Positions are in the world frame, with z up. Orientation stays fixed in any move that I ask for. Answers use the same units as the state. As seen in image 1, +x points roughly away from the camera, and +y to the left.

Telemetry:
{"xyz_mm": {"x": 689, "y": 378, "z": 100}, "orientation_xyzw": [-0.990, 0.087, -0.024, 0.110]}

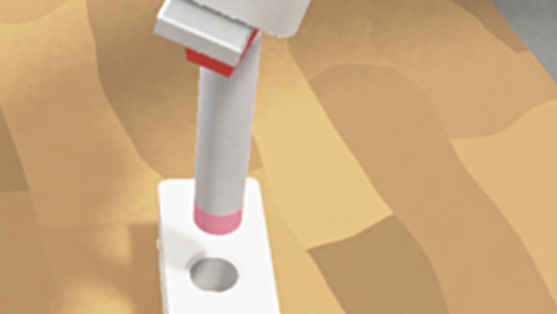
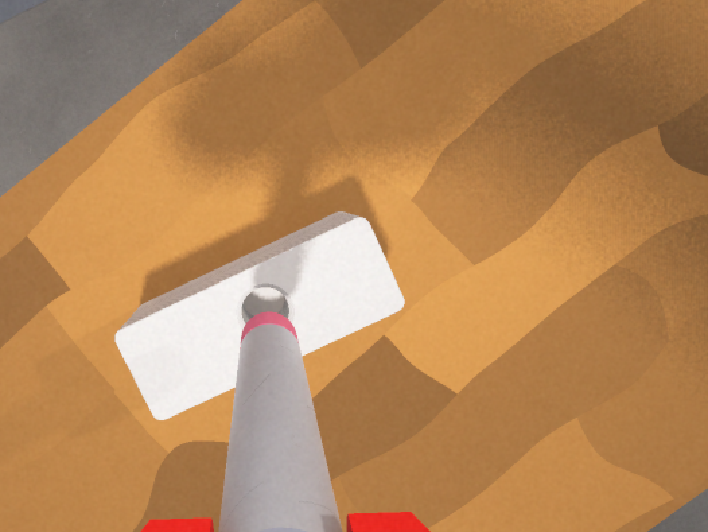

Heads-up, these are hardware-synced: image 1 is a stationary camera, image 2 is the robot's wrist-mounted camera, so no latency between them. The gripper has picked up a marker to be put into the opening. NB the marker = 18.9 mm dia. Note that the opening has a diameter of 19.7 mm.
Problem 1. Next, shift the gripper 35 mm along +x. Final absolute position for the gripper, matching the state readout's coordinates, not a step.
{"x": 724, "y": 378, "z": 100}
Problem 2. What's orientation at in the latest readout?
[-0.990, 0.087, -0.024, 0.110]
